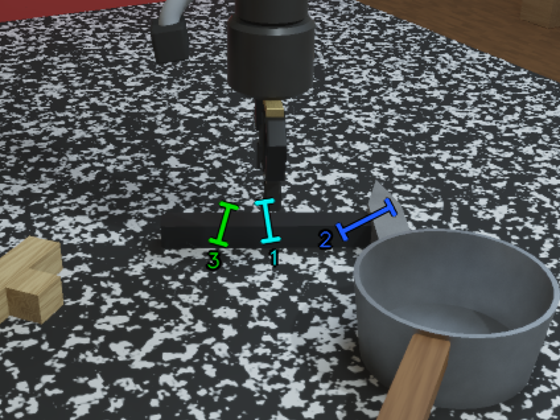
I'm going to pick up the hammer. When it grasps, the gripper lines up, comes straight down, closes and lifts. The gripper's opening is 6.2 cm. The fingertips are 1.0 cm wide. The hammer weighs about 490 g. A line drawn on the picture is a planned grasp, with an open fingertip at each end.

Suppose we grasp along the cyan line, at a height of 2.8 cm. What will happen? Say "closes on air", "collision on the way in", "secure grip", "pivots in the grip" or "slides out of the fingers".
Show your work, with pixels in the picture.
Open fingertips: (264, 201) and (270, 240)
Way in: clear.
Between the pads: nothing. They close 0.8 cm short of it.
Answer: closes on air
